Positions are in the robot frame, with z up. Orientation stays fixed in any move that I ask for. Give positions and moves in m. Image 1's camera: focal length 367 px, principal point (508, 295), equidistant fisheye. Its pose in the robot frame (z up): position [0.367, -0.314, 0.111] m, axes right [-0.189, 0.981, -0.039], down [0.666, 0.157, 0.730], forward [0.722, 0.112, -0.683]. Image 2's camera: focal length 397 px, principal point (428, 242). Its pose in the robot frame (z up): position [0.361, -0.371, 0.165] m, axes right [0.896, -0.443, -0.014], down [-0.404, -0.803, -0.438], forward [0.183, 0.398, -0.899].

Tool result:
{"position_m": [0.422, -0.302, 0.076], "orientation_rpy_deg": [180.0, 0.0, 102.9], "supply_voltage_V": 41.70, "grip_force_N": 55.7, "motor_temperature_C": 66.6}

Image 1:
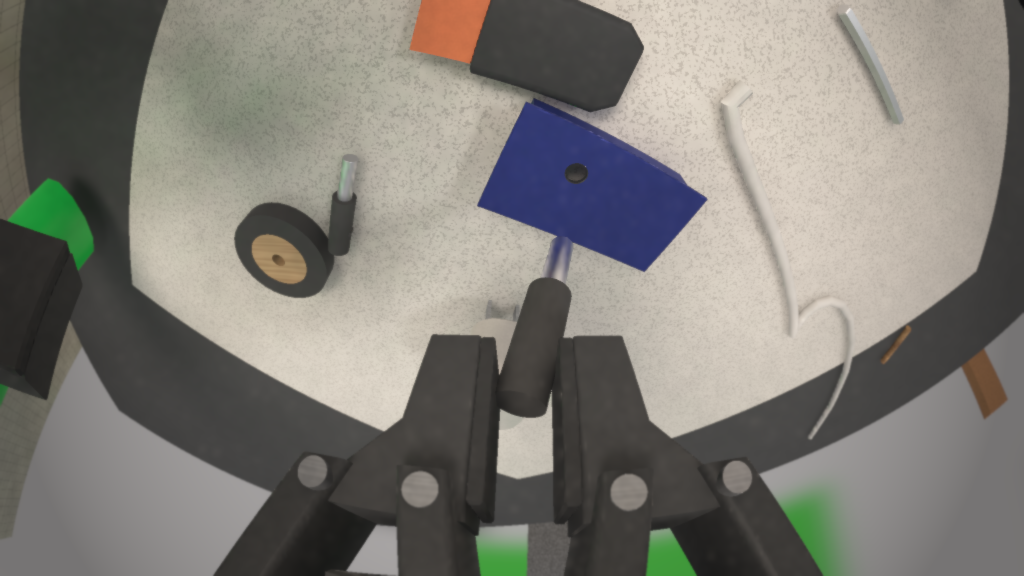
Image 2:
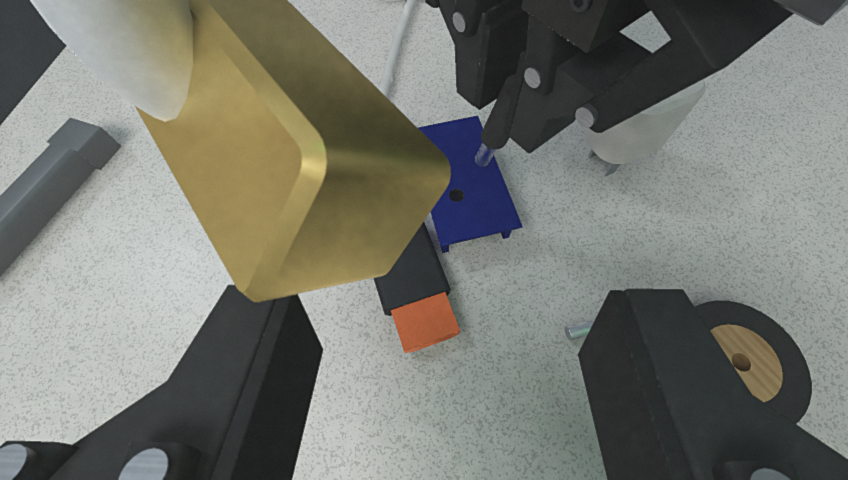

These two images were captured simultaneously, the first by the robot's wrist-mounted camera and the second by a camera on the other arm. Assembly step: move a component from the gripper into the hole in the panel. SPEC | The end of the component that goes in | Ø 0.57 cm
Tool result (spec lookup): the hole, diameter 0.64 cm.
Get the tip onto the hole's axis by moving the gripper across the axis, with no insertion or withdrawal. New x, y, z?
[0.415, -0.298, 0.076]
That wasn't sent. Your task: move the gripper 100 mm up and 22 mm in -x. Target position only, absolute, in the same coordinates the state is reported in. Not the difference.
[0.400, -0.302, 0.176]
